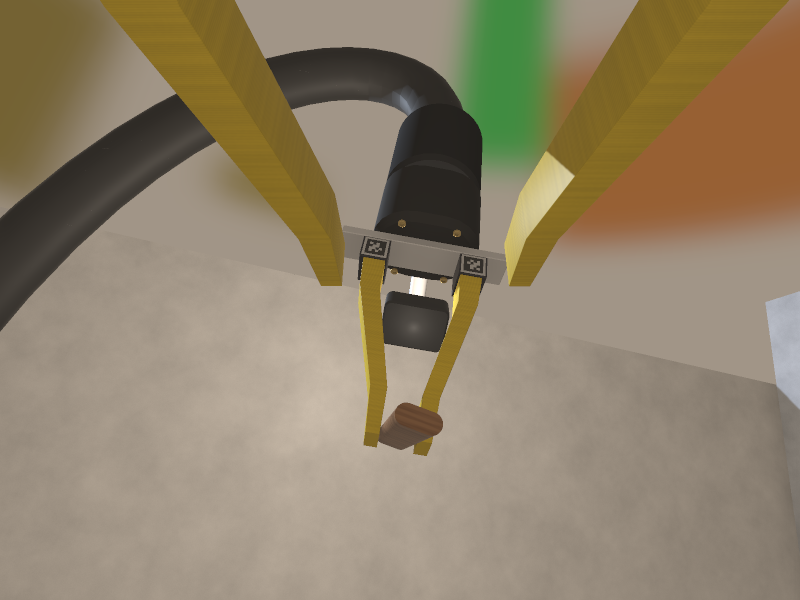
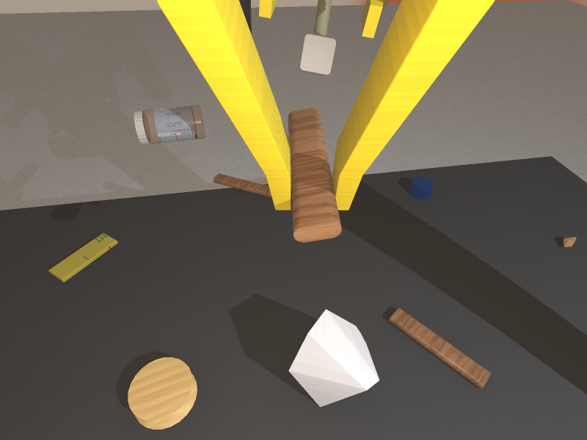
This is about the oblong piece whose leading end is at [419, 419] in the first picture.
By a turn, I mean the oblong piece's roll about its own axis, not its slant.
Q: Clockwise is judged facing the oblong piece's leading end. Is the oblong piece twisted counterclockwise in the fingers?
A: No
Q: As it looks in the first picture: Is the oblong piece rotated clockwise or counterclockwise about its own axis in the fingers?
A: Clockwise
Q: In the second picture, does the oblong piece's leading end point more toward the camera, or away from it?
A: Away
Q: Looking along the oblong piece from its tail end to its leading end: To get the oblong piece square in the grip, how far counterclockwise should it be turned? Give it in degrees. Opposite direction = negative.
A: -10
